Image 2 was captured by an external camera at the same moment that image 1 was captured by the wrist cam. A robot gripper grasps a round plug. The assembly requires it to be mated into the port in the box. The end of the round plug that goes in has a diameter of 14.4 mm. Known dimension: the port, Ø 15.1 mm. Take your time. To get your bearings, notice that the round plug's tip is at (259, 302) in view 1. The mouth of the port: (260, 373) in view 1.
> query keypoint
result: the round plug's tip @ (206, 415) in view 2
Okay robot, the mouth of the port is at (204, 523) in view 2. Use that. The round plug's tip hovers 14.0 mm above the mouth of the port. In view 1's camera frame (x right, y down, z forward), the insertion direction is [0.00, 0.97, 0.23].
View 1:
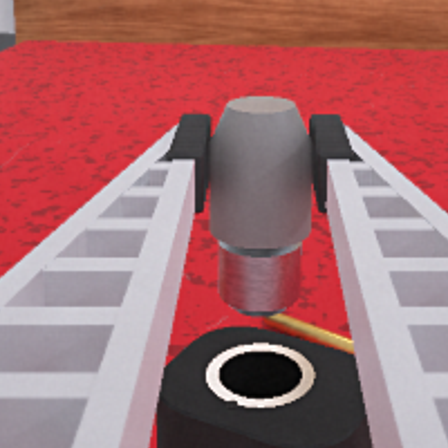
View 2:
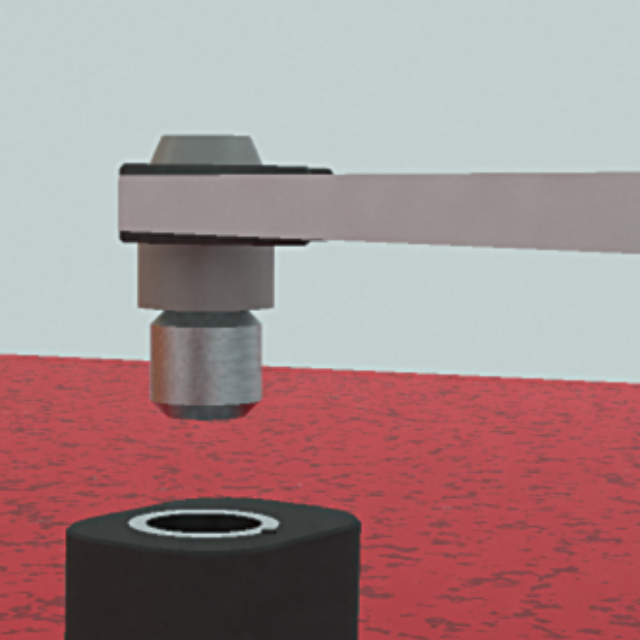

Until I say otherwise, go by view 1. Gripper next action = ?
It's lined up and straight, so push it straight in.
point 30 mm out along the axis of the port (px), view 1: (260, 217)
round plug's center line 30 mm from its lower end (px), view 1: (260, 138)
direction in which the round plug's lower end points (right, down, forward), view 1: [-0.01, 0.98, 0.21]
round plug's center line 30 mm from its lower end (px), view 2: (206, 182)
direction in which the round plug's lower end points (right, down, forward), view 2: [-0.01, 1.00, 0.06]
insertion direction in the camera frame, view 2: [-0.02, 1.00, 0.06]
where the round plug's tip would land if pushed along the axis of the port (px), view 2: (204, 523)
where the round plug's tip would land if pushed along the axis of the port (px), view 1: (259, 373)

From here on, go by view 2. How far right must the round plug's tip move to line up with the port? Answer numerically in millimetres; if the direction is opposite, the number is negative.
0.0
